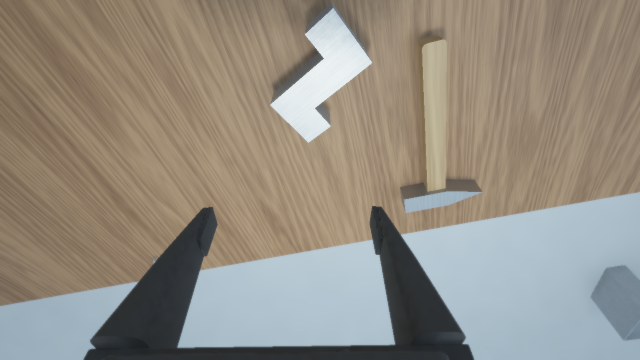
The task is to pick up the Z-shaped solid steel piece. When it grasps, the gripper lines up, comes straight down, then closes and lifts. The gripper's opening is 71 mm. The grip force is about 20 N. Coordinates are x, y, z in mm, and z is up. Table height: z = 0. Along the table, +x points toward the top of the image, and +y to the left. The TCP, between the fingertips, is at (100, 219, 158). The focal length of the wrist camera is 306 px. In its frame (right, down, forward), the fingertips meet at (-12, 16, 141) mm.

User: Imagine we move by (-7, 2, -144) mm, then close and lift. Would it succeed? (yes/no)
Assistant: yes
